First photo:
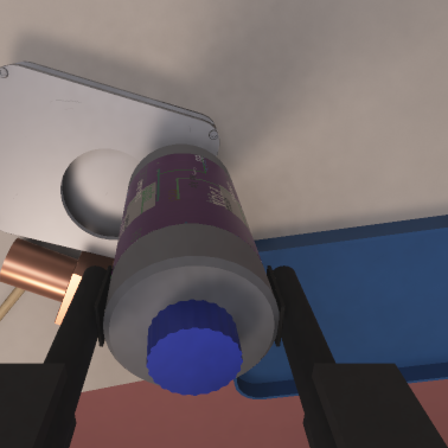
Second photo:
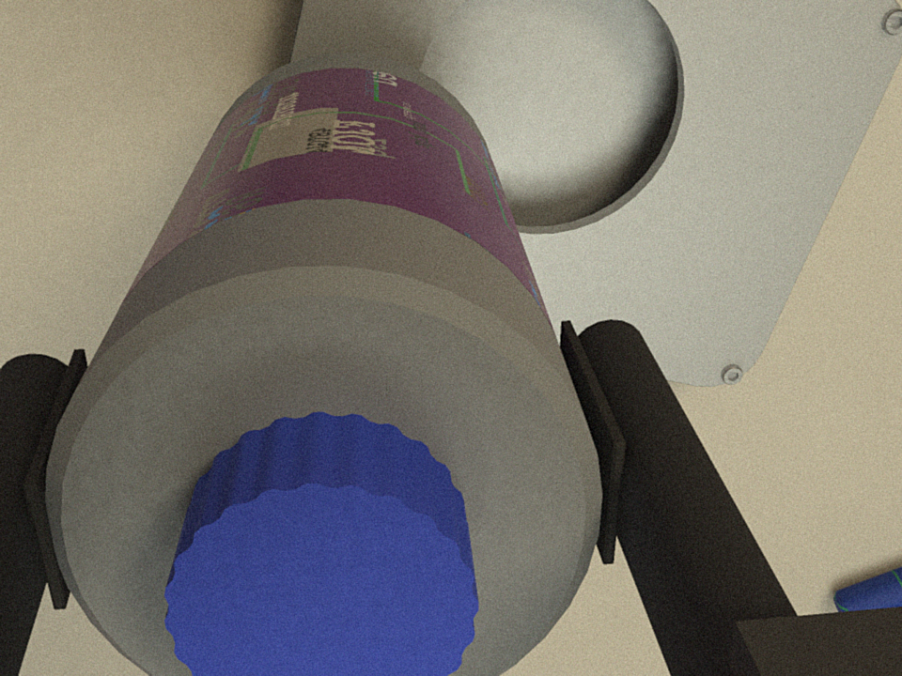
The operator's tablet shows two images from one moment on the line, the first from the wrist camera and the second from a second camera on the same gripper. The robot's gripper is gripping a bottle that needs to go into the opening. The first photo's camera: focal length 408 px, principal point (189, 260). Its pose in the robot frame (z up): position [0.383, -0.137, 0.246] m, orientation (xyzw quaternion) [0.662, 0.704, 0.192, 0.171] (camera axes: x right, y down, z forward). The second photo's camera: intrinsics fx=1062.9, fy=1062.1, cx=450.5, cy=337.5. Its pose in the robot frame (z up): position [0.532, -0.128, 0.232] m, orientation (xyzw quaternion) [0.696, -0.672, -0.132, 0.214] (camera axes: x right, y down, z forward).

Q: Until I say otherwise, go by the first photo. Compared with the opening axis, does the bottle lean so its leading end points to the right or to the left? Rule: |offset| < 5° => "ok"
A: ok
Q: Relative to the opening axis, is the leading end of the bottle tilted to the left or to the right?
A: left
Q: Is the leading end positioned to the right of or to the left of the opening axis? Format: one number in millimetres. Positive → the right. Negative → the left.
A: 37.7
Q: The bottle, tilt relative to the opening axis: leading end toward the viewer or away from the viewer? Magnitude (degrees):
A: toward, 2.4°
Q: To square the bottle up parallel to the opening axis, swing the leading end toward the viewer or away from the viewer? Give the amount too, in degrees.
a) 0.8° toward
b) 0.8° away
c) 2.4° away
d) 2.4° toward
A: c
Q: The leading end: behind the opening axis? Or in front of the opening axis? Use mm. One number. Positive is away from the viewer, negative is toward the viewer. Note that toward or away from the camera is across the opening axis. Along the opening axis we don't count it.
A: -20.4
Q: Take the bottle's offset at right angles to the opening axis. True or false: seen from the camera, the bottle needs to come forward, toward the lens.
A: False
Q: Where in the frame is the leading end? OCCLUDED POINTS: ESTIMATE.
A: (180, 194)
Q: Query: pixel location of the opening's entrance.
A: (109, 196)
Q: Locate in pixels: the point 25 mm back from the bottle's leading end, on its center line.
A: (182, 216)
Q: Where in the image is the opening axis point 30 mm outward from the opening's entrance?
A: (100, 217)
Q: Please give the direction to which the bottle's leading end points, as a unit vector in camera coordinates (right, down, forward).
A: [-0.05, -0.54, 0.84]
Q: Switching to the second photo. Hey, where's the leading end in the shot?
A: (350, 198)
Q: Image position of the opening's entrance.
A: (550, 107)
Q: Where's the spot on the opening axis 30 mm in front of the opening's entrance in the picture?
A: (581, 155)
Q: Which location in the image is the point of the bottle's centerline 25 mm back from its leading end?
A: (347, 245)
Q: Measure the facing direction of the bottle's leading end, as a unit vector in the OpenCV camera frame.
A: [-0.06, -0.43, 0.90]
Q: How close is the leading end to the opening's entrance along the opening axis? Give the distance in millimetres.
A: 22.3 mm
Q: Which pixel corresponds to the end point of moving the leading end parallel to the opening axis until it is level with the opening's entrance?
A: (348, 159)
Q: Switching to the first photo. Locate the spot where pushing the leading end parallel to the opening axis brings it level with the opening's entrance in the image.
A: (180, 180)
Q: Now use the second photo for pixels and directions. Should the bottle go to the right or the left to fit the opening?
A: It should go to the right.
